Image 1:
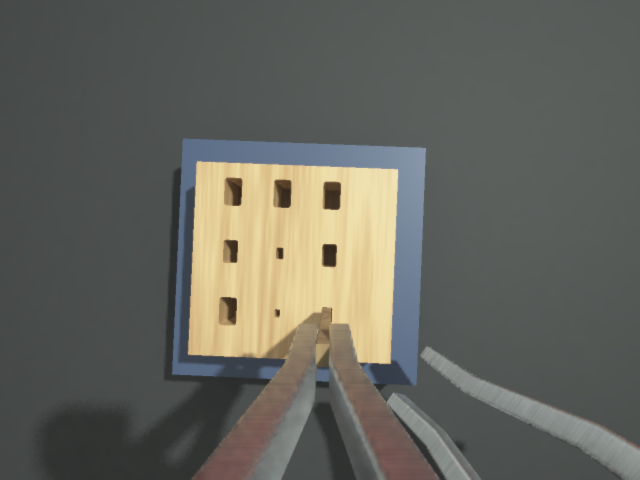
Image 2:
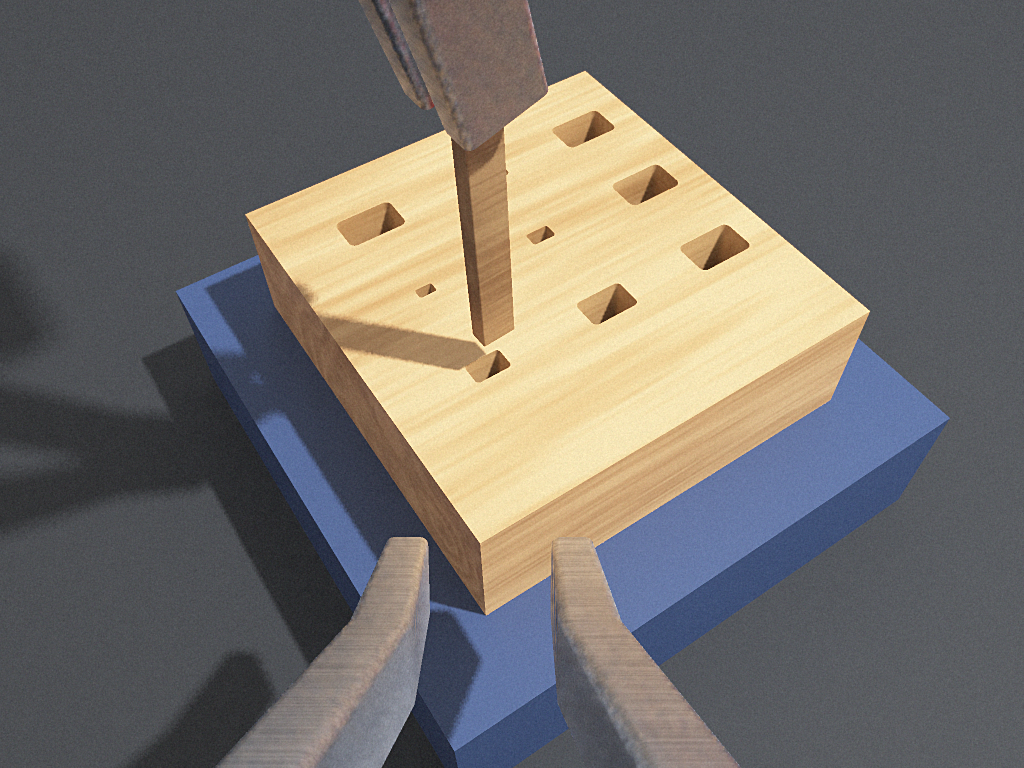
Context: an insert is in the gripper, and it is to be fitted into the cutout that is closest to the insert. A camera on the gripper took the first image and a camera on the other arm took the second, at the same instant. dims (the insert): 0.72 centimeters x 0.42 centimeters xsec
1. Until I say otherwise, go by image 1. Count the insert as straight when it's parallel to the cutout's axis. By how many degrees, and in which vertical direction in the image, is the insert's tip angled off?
2° up
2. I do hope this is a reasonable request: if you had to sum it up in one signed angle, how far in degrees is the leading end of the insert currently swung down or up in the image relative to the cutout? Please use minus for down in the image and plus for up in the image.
+2°
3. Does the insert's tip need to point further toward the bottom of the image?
Yes
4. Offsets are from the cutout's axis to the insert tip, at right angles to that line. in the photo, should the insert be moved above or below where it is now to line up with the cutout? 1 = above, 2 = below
2
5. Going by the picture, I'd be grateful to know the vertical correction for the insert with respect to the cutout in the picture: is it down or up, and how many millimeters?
Down, 2 mm
